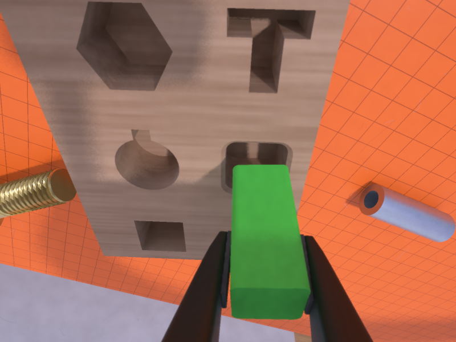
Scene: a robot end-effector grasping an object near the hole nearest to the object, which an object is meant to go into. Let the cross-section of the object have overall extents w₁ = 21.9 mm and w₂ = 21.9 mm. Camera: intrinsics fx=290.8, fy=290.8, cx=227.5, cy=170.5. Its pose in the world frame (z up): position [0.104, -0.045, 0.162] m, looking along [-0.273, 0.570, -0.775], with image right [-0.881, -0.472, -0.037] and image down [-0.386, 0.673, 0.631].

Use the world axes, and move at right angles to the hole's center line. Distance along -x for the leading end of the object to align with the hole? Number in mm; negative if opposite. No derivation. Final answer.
-2

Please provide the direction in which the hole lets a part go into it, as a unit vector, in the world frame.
[0.00, 0.00, -1.00]

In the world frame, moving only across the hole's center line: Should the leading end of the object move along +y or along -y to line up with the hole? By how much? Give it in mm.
0 mm

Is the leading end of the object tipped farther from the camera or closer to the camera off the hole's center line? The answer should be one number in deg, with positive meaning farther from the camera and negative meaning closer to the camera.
-4

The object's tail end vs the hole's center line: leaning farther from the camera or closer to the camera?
Farther

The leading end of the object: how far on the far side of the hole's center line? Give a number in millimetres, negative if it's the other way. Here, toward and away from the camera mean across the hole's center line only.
+1

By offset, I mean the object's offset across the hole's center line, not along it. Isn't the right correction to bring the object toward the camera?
Yes

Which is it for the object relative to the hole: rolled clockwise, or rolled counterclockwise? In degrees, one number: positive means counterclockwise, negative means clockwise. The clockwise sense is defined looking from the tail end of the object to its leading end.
+3

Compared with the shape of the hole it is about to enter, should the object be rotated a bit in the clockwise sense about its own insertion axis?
Yes

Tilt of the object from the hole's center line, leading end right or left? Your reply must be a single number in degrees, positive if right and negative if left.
0

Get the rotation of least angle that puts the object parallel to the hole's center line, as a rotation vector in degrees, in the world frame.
[3, 2, 0]

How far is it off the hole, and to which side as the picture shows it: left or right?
2 mm to the right

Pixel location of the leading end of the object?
[259, 184]

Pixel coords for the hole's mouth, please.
[255, 170]

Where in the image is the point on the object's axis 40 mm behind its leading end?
[266, 275]

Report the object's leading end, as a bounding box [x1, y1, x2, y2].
[232, 164, 289, 201]

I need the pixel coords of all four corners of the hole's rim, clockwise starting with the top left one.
[225, 144], [290, 146], [281, 193], [224, 191]

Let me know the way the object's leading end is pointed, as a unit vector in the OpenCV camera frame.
[0.03, -0.68, 0.73]

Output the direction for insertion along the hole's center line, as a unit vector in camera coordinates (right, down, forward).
[0.04, -0.63, 0.78]

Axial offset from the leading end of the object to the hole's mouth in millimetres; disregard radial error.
8 mm

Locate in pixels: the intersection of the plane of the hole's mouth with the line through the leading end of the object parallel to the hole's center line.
[258, 172]

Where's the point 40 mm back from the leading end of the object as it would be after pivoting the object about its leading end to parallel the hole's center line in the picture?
[265, 270]

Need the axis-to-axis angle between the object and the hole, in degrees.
4°

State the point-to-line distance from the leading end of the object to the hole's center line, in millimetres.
2 mm
